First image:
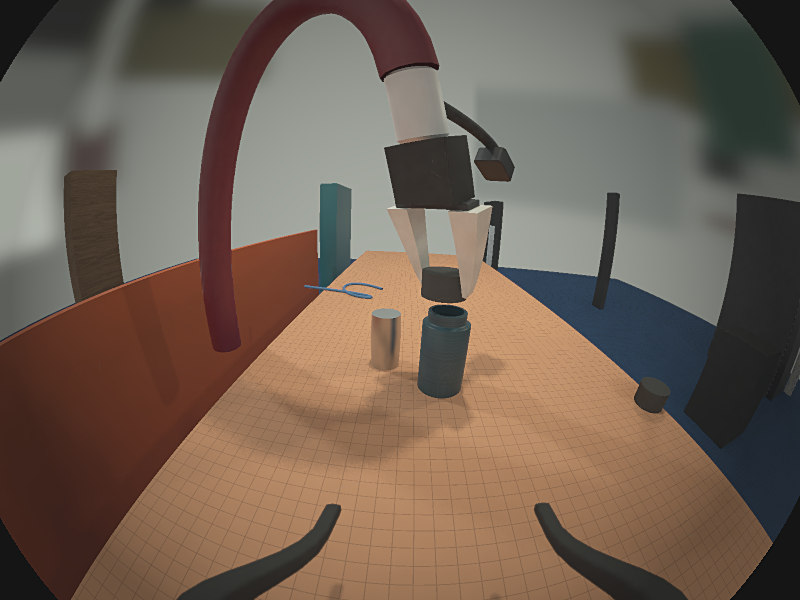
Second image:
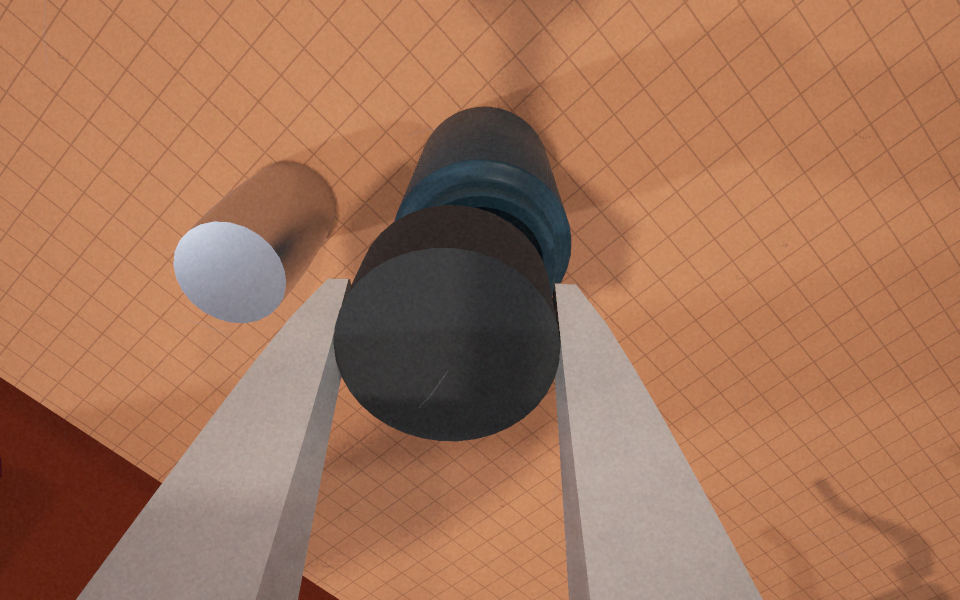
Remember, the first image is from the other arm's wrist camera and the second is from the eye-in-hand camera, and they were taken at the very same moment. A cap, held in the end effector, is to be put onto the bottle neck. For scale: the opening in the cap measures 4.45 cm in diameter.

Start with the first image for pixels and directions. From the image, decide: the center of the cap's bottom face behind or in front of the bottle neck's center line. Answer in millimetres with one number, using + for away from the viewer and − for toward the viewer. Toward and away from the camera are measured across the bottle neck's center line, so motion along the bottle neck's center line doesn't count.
2
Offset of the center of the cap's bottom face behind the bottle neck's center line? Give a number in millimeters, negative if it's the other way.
2
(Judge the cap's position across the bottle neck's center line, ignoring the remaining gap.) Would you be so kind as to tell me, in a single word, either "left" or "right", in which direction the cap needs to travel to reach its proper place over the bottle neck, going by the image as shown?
right
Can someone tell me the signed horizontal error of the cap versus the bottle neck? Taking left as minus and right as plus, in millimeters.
-6 mm
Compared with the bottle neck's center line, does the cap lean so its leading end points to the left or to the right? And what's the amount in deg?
0.0°
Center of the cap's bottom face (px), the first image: [443, 296]
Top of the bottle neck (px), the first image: [448, 310]
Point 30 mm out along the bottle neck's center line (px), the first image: [450, 283]
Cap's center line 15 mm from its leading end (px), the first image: [444, 282]
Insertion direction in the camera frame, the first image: [-0.04, 0.95, 0.31]
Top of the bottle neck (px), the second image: [480, 268]
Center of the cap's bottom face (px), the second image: [453, 296]
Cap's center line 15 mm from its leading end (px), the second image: [450, 325]
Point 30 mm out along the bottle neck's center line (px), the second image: [478, 320]
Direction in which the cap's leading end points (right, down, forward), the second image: [0.03, -0.47, 0.88]
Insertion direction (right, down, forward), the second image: [0.03, -0.47, 0.88]
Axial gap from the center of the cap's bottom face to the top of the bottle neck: 15 mm
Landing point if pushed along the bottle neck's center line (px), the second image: [456, 272]
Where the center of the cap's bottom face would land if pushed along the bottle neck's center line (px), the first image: [442, 309]
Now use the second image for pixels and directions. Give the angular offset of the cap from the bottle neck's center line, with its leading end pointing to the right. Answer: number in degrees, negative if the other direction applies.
0.0
